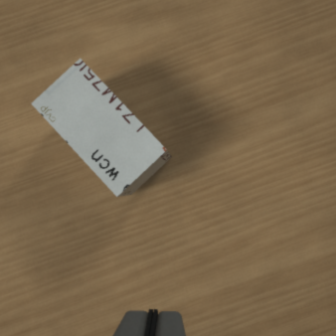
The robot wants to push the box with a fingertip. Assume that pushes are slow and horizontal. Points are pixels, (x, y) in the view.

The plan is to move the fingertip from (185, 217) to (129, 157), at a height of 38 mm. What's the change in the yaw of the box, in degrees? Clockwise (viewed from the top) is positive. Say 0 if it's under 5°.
0
